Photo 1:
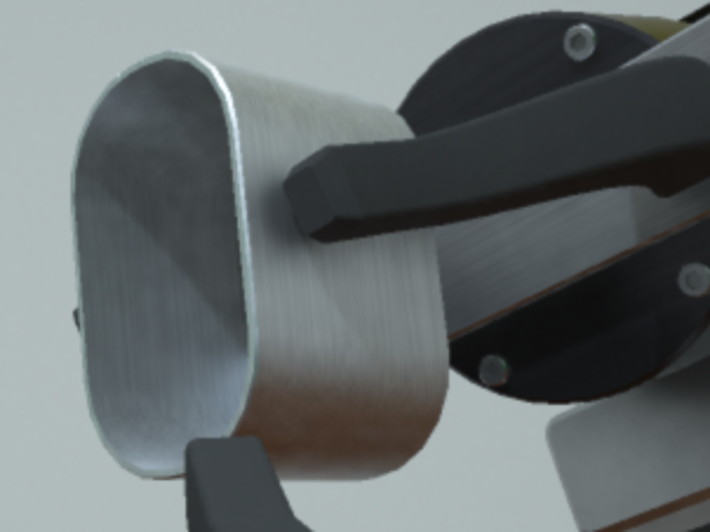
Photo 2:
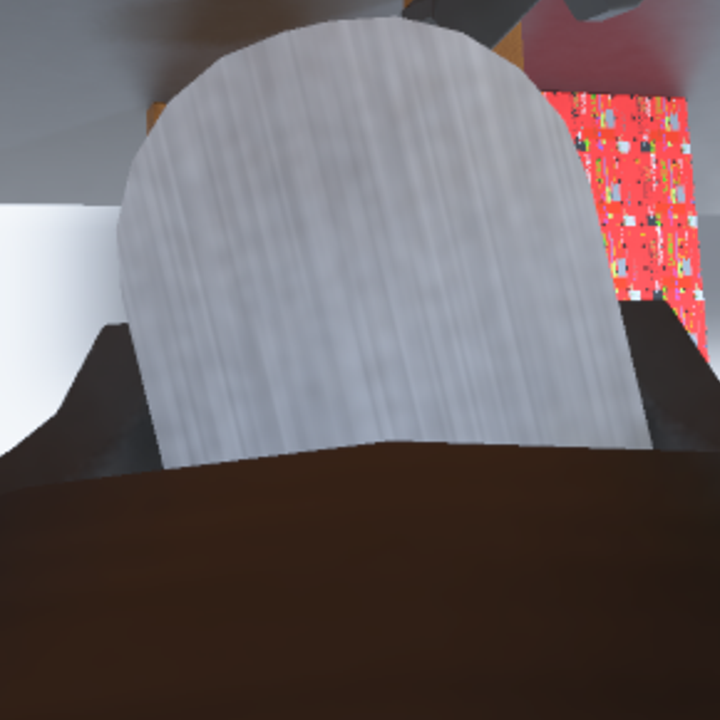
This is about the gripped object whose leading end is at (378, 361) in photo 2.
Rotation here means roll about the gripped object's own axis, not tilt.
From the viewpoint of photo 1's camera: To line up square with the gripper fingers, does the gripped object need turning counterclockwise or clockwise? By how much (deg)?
Counterclockwise, 11°

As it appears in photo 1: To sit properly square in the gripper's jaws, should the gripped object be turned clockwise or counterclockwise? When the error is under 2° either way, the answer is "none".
Counterclockwise

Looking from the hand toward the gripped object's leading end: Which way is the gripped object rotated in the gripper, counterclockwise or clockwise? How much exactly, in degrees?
Counterclockwise, 11°

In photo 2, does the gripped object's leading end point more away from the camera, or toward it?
Away
